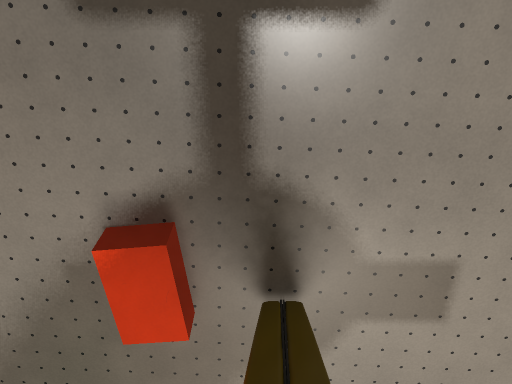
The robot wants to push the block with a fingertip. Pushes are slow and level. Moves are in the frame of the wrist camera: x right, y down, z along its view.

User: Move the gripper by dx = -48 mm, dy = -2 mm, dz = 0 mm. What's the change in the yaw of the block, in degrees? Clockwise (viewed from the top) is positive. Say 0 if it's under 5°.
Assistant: 57

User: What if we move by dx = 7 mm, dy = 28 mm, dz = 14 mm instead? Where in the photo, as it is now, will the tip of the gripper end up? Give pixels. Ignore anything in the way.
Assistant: [299, 379]
